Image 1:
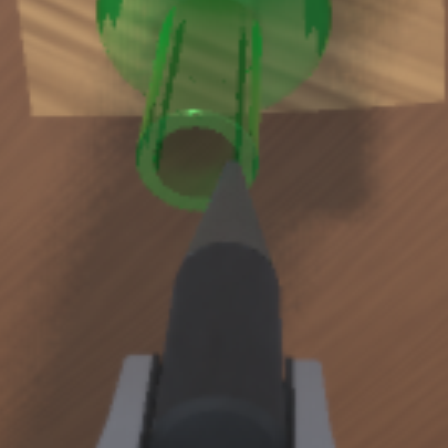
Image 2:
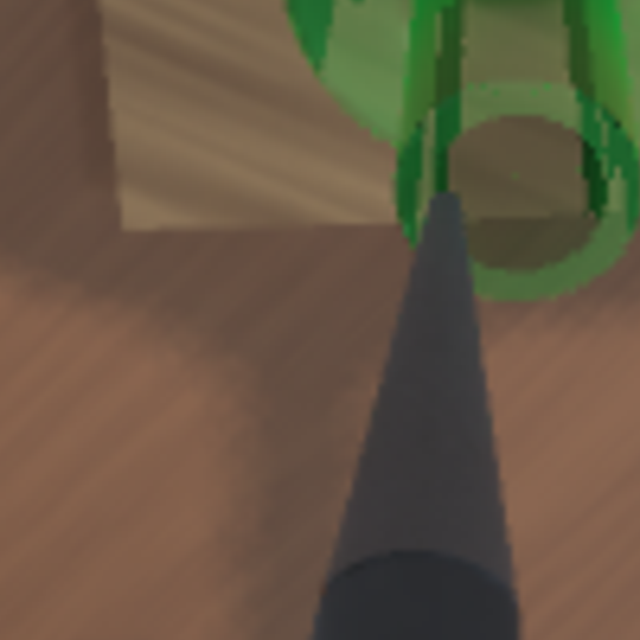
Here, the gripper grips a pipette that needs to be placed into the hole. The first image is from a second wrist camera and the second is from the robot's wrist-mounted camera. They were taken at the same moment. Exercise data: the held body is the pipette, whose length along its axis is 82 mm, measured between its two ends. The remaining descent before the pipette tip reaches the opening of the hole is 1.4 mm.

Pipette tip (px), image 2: (445, 203)
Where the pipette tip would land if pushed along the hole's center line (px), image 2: (445, 195)
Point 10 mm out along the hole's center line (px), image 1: (192, 197)
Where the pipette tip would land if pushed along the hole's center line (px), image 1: (233, 162)

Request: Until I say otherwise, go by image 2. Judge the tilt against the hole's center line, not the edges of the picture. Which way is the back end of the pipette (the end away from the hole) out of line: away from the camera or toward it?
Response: Away from the camera

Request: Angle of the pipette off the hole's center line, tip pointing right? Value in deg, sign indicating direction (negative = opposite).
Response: 1
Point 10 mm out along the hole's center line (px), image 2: (520, 250)
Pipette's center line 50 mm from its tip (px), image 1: (225, 309)
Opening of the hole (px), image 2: (519, 194)
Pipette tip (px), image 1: (232, 167)
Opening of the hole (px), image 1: (196, 162)
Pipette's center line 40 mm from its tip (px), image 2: (421, 579)

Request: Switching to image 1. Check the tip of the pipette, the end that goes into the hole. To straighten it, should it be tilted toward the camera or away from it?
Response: Toward the camera
